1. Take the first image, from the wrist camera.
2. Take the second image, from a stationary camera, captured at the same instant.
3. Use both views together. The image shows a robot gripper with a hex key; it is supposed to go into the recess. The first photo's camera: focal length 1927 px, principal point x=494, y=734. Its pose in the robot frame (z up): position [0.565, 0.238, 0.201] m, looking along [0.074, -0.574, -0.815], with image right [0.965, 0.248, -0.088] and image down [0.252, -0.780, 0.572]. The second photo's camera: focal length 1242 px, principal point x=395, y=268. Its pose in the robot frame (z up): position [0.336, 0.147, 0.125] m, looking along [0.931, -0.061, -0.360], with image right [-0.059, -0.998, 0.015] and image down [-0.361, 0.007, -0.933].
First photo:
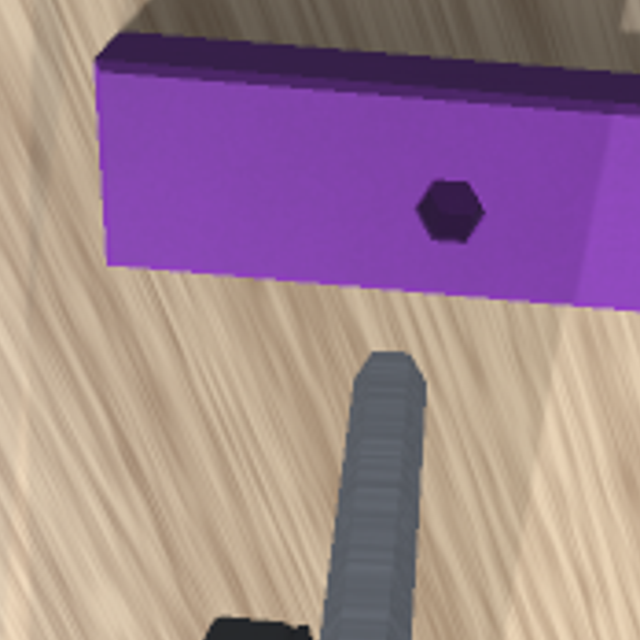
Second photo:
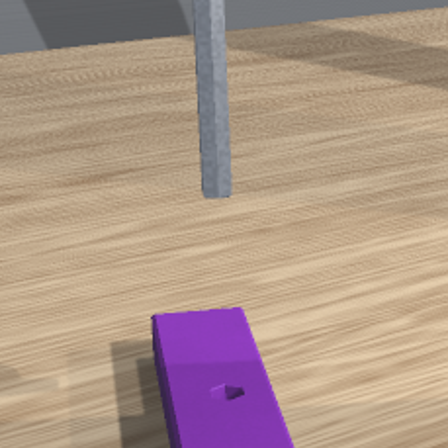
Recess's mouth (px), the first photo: x=451, y=211
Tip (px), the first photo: x=390, y=379
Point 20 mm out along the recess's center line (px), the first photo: x=428, y=287
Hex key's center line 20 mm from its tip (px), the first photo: x=379, y=494
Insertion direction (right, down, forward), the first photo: [0.09, -0.57, 0.82]
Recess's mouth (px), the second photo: x=227, y=391
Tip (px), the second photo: x=217, y=196
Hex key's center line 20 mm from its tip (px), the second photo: x=212, y=89
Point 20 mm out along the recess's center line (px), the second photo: x=223, y=300
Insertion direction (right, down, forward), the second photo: [-0.01, 0.93, 0.36]
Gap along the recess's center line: 41.6 mm
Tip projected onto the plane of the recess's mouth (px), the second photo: x=224, y=393
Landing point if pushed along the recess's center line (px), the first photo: x=444, y=204
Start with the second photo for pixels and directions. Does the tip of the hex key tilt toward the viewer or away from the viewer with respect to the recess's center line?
Toward
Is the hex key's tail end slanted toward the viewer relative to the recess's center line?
No
